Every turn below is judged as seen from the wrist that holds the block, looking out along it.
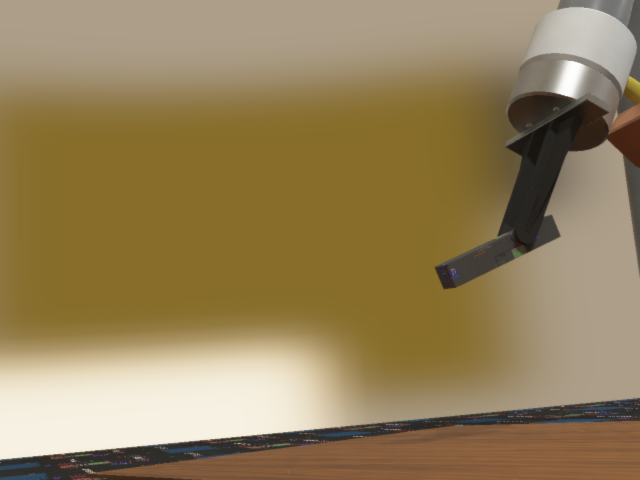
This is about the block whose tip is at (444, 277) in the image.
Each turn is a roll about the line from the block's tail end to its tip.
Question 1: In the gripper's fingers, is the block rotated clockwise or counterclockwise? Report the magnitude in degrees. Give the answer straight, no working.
5° counterclockwise
